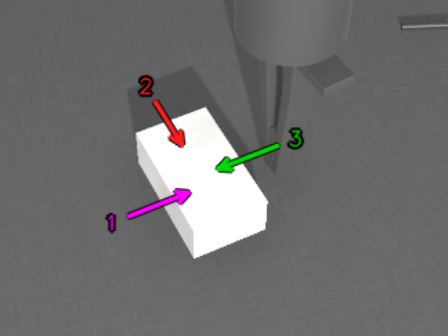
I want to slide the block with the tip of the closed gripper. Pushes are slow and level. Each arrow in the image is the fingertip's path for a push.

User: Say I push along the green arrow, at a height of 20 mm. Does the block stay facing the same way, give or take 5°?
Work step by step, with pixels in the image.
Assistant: The push goes from (277, 145) to (219, 168).
In the image, it goes mostly left.
The center of mass is at (199, 180).
The push's line passes through the center of mass.
Pushing left, through the center of mass, slides it with almost no turn.
Answer: Yes.
